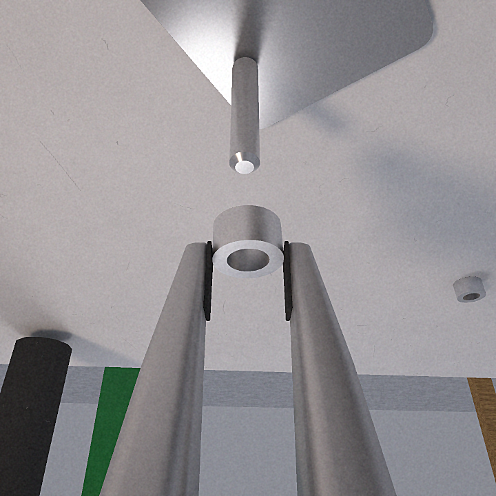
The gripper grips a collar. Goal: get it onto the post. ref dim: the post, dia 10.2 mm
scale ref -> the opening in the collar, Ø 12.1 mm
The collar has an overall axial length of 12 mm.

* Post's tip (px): [244, 167]
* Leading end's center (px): [247, 226]
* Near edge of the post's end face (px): [244, 160]
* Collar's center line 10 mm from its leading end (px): [247, 254]
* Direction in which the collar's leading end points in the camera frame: [-0.03, -0.83, 0.56]
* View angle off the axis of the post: 47°
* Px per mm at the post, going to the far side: 2.1
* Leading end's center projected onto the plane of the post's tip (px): [247, 167]

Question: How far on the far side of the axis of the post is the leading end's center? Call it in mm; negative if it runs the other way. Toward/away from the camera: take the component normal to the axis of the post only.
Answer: 0

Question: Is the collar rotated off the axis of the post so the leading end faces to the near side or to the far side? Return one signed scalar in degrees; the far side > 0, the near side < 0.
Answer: 1

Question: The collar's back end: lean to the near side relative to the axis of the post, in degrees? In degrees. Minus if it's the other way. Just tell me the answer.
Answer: 1
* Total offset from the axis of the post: 1 mm
